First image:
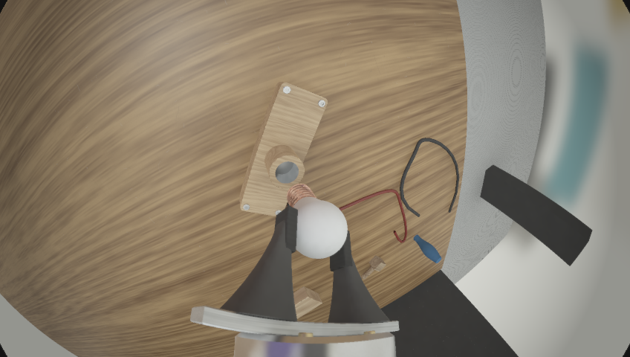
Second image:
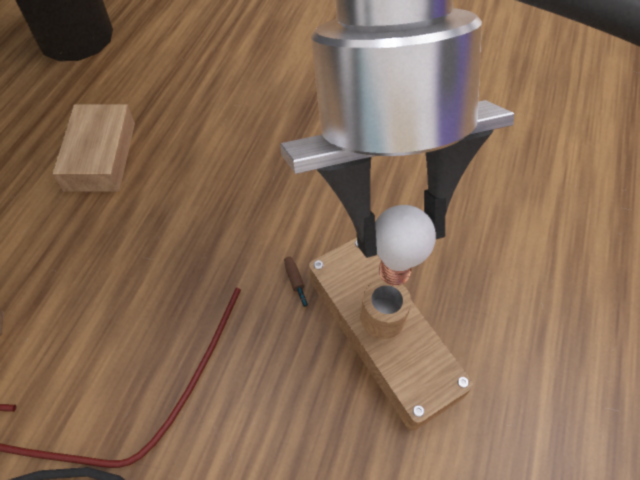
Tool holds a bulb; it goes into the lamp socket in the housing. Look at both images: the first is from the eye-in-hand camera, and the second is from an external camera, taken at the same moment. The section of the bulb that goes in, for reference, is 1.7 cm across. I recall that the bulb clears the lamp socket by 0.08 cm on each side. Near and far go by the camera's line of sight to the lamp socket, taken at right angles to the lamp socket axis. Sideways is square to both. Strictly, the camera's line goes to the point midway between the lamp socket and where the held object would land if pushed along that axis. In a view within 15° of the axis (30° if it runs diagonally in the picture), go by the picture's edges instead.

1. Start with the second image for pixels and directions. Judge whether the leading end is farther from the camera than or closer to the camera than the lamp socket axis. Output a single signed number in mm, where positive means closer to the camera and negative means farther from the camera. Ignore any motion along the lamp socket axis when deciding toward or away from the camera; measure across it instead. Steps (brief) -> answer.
The second image: leading end at (394, 272), lamp socket at (387, 299)
The first image: leading end at (298, 194), lamp socket at (287, 172)
Let g be the gap along the axis, d the offset away from the second image's camera, and s the offset to the right in the second image
s ≈ 0.0 mm
In the second image it looks 14.8 mm out along the axis: 0.45 g + 0.89 d = 14.8
In the first image it looks 0.0 mm across the axis (right is positive): -1.0 d + 0.05 s = 0.0
Solving: g = 32.9 mm, d = 0.0 mm
Answer: 0.0
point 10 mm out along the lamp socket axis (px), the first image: (290, 178)
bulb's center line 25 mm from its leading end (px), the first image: (311, 217)
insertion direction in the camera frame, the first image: [-0.33, -0.44, 0.83]
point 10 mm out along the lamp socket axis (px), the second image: (389, 291)
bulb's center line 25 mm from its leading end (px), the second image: (400, 248)
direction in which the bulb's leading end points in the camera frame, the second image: [-0.01, 0.53, 0.85]
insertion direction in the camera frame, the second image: [-0.01, 0.53, 0.85]
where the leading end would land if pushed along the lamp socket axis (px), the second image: (387, 299)
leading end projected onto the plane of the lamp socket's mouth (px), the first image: (287, 172)
